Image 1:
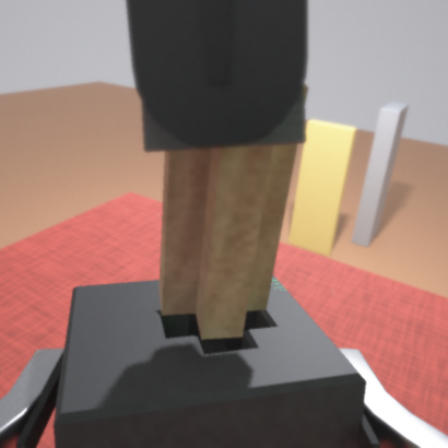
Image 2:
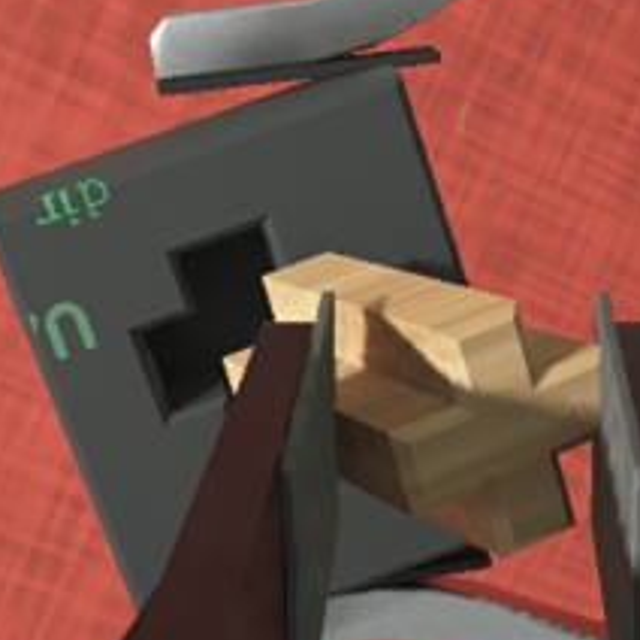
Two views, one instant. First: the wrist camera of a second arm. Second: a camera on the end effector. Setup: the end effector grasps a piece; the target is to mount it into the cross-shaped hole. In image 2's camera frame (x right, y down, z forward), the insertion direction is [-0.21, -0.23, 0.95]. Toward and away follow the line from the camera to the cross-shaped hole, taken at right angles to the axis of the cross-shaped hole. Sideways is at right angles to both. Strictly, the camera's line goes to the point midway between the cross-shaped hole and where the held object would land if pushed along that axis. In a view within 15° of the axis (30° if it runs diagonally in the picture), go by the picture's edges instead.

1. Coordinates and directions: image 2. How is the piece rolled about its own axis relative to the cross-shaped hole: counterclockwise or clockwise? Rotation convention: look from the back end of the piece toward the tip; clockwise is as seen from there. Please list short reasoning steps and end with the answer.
Across its tip, its midline runs from (295, 273) to (344, 436)
Matched to the cross-shaped hole, that would run from (291, 275) to (348, 434)
So it's rolled about 3° clockwise
So: Clockwise

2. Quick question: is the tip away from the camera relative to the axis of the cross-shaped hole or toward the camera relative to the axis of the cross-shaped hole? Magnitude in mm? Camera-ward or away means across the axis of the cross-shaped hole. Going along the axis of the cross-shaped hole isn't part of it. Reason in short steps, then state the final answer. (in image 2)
Image 2: tip at (320, 356), cross-shaped hole at (256, 339)
Image 1: tip at (211, 303), cross-shaped hole at (214, 318)
Let g be the gap along the axis, d the offset away from image 2's camera, and s the offset to the right in image 2
s ≈ 5.5 mm
In image 2 it looks 4.5 mm out along the axis: 0.26 g + 0.97 d - 0.05 s = 4.5
In image 1 it looks 3.0 mm out along the axis: 0.87 g - 0.19 d - 0.47 s = 3.0
Solving: g = 7.1 mm, d = 3.0 mm
So: Away, 3.0 mm

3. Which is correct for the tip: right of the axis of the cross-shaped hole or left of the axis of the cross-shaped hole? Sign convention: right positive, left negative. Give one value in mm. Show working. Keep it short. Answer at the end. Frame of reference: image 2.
Tip at (320, 356), cross-shaped hole at (256, 339)
Gap along the axis ≈ 7.0 mm
Pushed straight in, it lands at (311, 341)
Its miss has a component of 49.0 px right
Scale that way ≈ 8.94 px/mm
Offset = 49.0 / 8.94 = 5.5 mm
So: 5.5

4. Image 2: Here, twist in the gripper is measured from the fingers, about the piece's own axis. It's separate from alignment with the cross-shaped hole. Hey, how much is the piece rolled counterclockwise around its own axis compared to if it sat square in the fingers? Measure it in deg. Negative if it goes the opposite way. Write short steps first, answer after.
Across its tip, its midline runs from (295, 273) to (344, 436)
Square in the fingers, that would run from (319, 268) to (321, 442)
So it's rolled about 17° counterclockwise
So: 17

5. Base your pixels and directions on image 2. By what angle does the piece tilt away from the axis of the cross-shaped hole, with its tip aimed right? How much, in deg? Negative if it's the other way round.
-14
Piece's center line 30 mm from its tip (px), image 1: (225, 174)
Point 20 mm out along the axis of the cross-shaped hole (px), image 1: (216, 234)
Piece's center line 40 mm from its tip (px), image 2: (475, 417)
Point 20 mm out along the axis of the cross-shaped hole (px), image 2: (276, 385)
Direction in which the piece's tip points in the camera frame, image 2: [-0.42, -0.13, 0.90]
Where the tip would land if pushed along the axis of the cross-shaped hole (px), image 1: (210, 333)
